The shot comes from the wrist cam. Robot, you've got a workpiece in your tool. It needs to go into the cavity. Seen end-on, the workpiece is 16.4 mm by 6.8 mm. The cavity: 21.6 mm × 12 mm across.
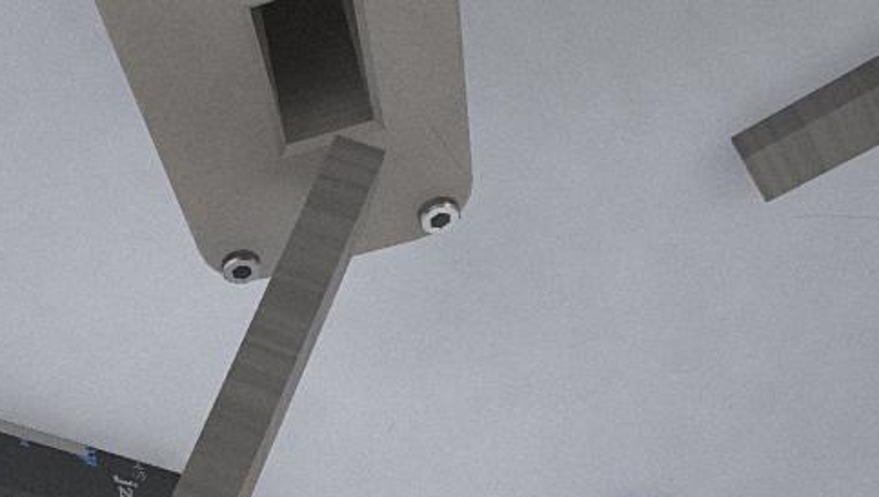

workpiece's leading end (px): (352, 181)
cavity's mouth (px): (316, 72)
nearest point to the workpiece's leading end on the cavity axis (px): (322, 95)
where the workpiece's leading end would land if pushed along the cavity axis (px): (346, 158)

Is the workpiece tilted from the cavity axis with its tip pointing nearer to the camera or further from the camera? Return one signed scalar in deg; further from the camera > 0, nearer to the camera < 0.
-3

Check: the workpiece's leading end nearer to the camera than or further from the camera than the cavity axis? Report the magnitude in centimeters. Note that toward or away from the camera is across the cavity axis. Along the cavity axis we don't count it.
further, 1.5 cm

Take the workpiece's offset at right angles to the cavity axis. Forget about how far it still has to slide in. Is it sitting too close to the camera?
No

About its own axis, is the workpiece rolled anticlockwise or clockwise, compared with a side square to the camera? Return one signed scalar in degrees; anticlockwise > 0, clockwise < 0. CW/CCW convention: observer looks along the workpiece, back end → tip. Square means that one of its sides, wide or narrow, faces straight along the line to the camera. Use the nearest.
6

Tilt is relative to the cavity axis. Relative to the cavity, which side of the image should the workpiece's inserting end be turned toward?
Left

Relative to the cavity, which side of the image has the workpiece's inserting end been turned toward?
Right

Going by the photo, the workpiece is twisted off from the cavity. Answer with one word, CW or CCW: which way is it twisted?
CW

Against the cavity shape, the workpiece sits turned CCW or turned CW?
CW
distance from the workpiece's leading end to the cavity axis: 1.5 cm
